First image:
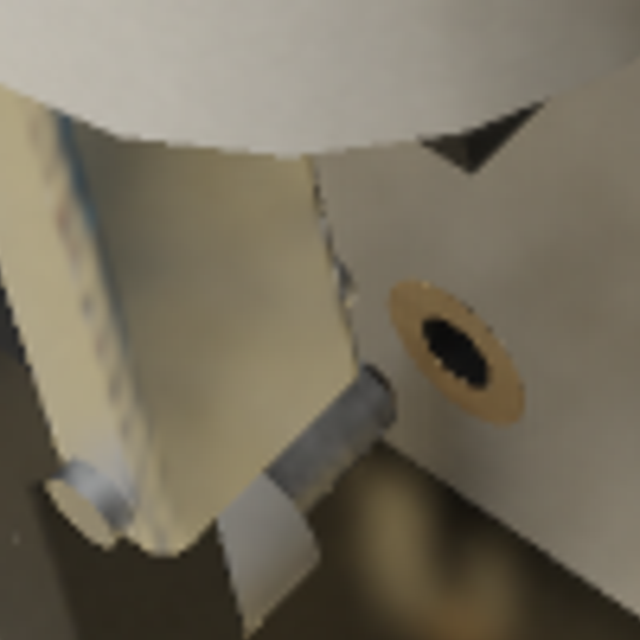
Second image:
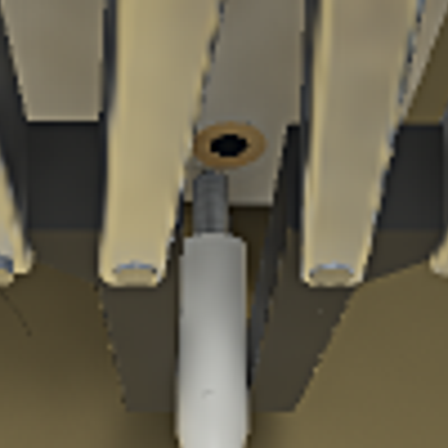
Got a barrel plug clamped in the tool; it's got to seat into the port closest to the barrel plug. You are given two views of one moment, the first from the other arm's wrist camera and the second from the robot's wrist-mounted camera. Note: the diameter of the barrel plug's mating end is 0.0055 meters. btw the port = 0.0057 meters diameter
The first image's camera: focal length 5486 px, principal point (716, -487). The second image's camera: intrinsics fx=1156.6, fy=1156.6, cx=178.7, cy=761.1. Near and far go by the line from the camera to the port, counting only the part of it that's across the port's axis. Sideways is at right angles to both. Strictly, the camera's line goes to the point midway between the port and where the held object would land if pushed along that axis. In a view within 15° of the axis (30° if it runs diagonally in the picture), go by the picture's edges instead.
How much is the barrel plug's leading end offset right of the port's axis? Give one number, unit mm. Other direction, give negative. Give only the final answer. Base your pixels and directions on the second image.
-3
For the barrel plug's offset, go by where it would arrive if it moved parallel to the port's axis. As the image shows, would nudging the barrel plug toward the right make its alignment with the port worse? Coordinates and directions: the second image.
No
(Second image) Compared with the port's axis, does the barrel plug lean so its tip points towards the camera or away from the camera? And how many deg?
5° towards
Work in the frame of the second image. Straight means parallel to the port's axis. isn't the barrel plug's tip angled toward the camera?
yes
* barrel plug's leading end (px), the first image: (373, 381)
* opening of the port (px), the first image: (456, 352)
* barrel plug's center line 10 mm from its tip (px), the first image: (265, 491)
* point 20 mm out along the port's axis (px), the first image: (236, 558)
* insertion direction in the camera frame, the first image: [0.64, -0.54, 0.55]
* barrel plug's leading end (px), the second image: (211, 176)
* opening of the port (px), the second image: (228, 145)
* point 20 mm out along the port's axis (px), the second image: (230, 272)
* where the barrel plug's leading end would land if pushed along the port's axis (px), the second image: (210, 146)
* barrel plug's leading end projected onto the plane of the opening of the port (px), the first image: (424, 334)
